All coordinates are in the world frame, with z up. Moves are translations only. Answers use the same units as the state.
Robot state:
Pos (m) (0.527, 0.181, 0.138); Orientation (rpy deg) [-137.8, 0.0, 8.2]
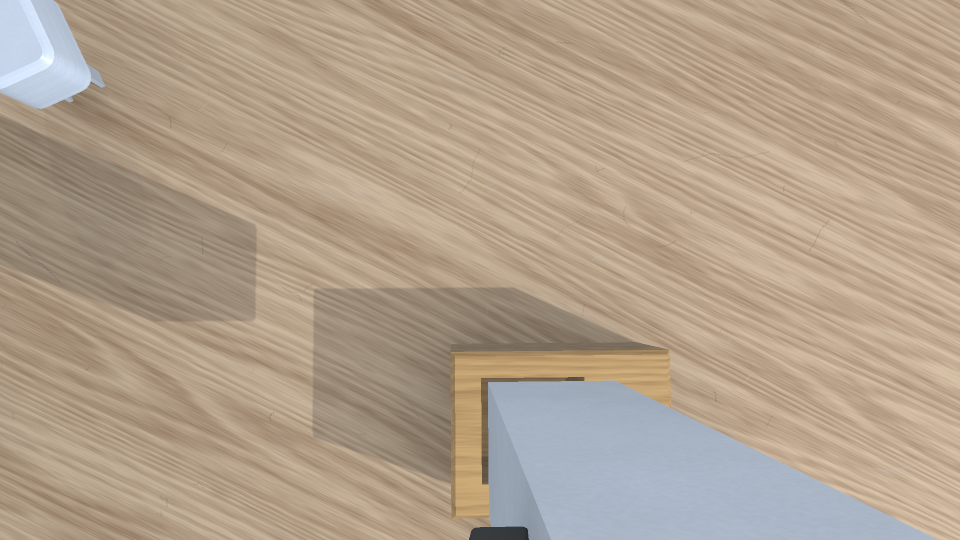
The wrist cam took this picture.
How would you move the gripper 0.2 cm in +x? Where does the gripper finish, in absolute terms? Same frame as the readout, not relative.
(0.529, 0.181, 0.138)
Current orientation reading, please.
[-137.8, 0.0, 8.2]
